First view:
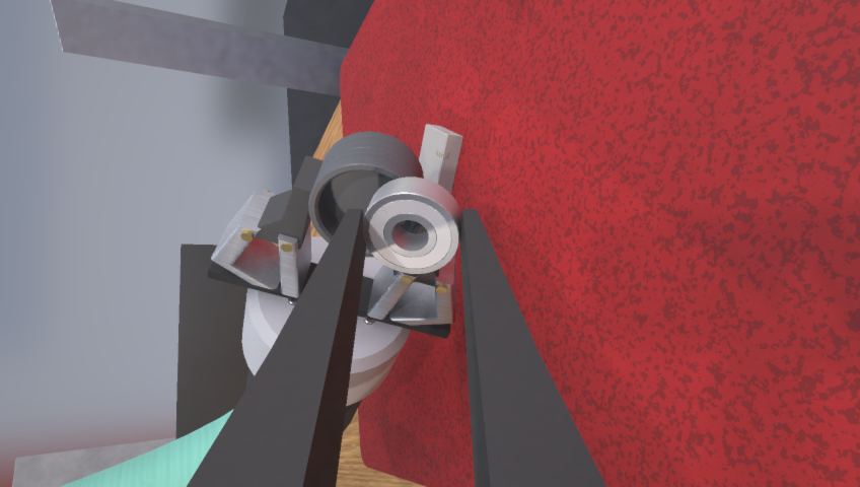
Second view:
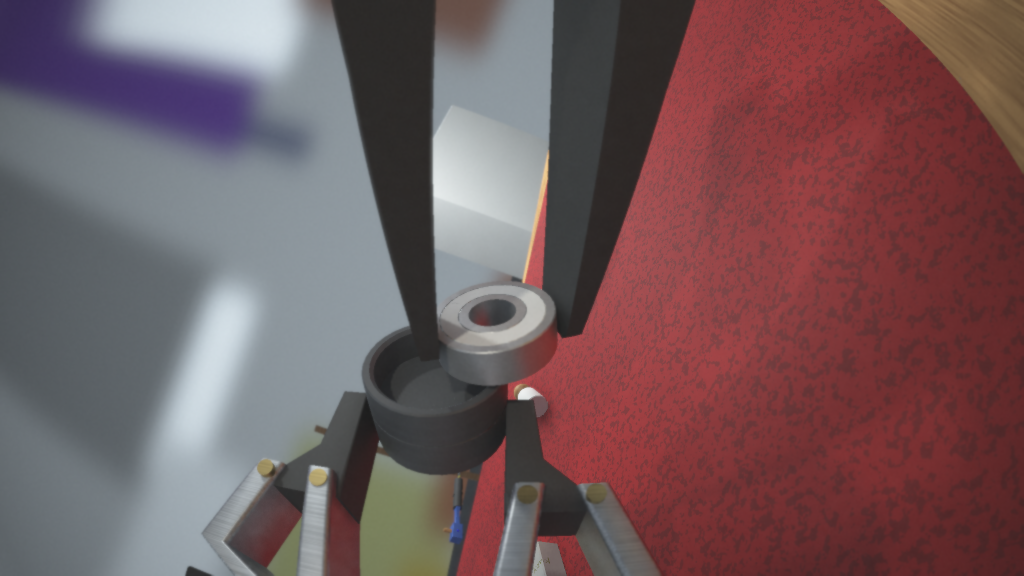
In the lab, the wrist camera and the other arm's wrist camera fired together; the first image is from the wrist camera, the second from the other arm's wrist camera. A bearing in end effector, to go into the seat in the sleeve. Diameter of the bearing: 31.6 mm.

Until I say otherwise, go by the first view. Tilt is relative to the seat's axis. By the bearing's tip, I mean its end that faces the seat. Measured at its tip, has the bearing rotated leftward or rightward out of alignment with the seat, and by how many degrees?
Rightward, 7°
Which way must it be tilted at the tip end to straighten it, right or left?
left
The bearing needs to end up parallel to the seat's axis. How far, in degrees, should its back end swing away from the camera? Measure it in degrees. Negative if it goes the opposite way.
0
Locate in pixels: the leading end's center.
(415, 218)
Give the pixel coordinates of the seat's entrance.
(365, 214)
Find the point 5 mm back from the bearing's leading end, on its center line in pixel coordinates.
(412, 227)
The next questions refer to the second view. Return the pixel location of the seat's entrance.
(433, 361)
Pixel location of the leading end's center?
(497, 343)
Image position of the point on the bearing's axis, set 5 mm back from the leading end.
(494, 328)
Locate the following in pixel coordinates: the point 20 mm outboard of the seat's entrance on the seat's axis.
(426, 294)
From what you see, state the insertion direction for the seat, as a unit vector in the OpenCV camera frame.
[-0.02, 0.87, 0.49]
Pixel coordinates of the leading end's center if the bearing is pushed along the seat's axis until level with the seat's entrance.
(497, 350)
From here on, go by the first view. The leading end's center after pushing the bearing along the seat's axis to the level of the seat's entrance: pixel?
(415, 215)
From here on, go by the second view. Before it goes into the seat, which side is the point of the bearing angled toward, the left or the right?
It's angled toward the right.
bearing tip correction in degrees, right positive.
-7
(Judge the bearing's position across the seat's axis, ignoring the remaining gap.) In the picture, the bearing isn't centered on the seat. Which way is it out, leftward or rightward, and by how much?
Rightward, 16.7 mm
